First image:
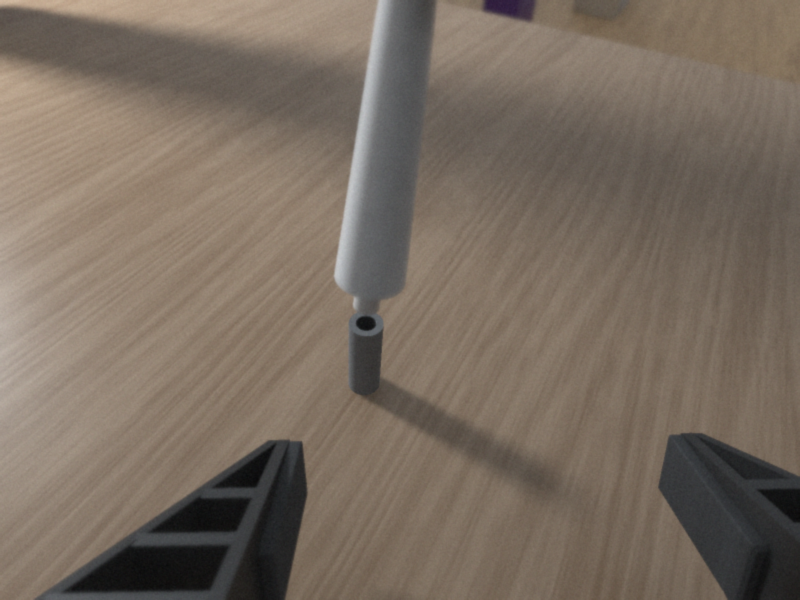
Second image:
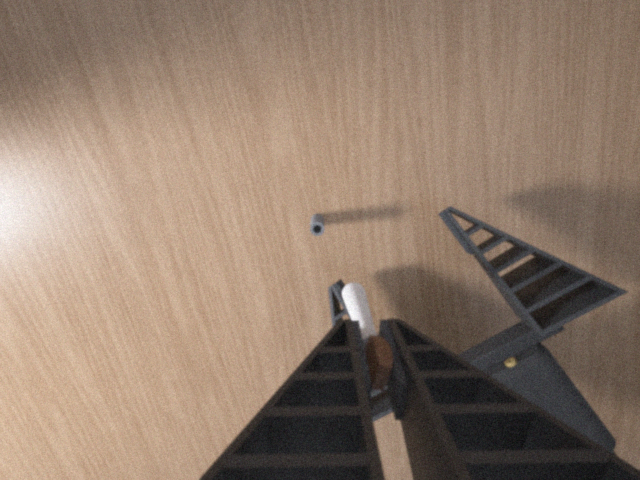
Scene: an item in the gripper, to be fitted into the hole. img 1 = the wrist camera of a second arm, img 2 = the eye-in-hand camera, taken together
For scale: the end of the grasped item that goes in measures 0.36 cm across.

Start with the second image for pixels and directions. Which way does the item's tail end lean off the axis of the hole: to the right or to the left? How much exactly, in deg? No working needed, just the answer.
1 degree right

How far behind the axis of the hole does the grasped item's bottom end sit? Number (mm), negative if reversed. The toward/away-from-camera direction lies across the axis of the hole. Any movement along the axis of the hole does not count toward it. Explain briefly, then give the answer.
The second image: tip at (352, 289), hole at (317, 229)
The first image: tip at (366, 306), hole at (366, 323)
Let g be the gap along the axis, d the offset away from the second image's camera, and s the offset to the right in the second image
s ≈ 12.2 mm
In the second image it looks 25.7 mm out along the axis: 0.26 g + 0.95 d - 0.14 s = 25.7
In the first image it looks 2.2 mm out along the axis: 0.68 g - 0.63 d - 0.37 s = 2.2
Solving: g = 29.2 mm, d = 20.9 mm
Answer: 20.9

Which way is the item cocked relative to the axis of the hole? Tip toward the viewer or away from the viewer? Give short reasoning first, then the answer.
Tip at (352, 289)
50 mm back along its center line: (372, 350)
If it were straight, that would be at (371, 369)
The difference has a component of 18.2 px toward the viewer
At about 3.07 px/mm, that's 18.2 / 3.07 = 5.9 mm
Its tail end leans asin(5.9 / 50) = 7° that way, so its tip points away from the viewer
Answer: away
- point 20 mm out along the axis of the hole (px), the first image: (369, 247)
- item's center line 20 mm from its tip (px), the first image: (384, 174)
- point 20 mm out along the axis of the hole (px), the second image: (317, 241)
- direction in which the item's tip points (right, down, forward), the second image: [-0.01, -0.18, 0.98]
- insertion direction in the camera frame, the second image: [-0.01, -0.29, 0.96]
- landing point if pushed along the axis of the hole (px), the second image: (346, 264)
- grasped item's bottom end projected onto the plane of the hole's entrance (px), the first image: (362, 423)
